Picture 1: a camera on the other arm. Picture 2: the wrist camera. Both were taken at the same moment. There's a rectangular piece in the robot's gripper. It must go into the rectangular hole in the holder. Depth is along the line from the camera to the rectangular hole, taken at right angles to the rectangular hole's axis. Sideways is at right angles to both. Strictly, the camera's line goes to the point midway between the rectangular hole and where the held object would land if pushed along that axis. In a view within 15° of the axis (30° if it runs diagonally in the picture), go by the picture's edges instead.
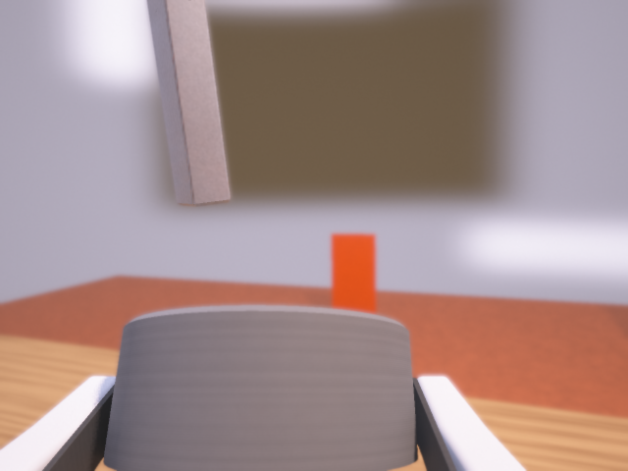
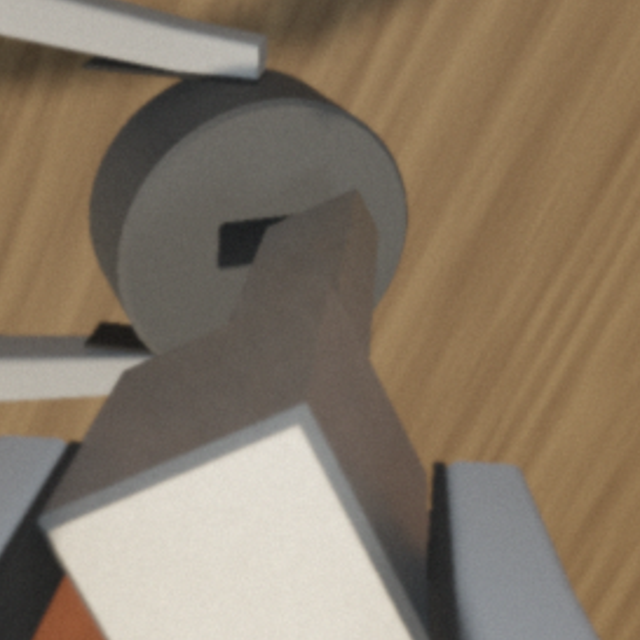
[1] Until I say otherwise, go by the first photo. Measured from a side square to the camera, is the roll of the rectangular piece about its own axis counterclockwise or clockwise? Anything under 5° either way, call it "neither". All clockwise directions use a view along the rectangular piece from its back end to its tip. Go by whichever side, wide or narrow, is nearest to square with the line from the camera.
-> Counterclockwise

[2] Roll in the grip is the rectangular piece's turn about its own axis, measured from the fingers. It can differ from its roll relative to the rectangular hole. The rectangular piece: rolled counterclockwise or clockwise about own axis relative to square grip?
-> Counterclockwise

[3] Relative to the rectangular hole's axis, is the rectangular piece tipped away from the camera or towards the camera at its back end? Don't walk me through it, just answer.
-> Towards

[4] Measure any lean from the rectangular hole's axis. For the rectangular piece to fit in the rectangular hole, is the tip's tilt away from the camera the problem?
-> Yes

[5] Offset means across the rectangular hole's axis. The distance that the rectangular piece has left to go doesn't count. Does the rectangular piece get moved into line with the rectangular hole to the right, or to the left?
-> right

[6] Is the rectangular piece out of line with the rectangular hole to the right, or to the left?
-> left

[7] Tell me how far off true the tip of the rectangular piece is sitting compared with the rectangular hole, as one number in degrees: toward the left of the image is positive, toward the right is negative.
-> -11°

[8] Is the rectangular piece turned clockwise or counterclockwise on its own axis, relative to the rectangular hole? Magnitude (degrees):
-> Counterclockwise, 28°

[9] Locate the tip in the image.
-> [202, 204]

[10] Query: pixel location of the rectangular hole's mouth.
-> [260, 328]

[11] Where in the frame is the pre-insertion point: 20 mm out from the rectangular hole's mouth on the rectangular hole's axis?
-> [264, 238]

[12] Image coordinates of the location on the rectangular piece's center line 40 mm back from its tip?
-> [176, 18]

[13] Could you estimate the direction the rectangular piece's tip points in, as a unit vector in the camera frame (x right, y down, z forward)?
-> [0.10, 0.98, 0.15]

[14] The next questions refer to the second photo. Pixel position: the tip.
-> [322, 229]

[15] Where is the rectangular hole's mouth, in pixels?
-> [263, 241]

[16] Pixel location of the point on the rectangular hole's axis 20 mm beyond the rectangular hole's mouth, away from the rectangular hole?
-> [305, 287]

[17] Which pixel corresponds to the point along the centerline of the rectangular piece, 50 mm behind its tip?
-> [289, 365]

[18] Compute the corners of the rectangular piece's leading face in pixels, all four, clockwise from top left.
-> [271, 229], [355, 191], [374, 230], [290, 267]

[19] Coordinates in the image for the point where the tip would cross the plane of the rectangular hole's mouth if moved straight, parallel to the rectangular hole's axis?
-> [259, 170]

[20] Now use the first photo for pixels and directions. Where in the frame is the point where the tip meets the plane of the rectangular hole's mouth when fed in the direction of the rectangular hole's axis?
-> [191, 327]

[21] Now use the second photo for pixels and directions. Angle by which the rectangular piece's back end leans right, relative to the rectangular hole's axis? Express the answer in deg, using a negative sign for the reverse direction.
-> -17

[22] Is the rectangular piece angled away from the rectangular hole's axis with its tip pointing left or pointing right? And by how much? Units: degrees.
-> Right, 17°
